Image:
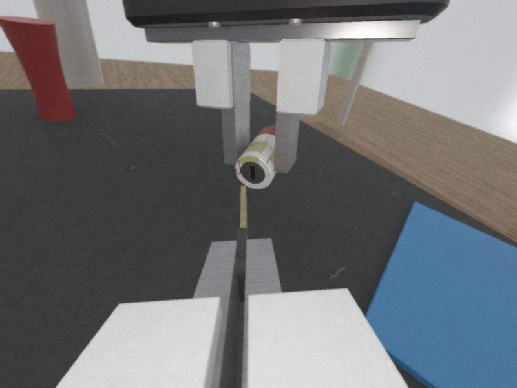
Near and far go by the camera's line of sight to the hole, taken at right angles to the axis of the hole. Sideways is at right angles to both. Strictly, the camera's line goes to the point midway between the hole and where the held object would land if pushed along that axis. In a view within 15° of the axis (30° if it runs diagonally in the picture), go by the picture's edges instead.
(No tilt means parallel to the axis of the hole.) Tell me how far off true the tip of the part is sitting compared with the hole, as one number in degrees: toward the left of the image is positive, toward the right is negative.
18°
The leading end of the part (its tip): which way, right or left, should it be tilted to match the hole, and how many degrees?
Right, 18°
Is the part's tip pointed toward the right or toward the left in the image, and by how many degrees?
Toward the left, 18°
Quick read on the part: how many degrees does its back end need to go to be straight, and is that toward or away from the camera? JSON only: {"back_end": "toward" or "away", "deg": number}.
{"back_end": "away", "deg": 15}
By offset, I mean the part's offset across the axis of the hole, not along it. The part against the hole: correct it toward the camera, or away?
away
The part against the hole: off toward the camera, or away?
toward the camera
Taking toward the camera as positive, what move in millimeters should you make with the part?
-3.0 mm
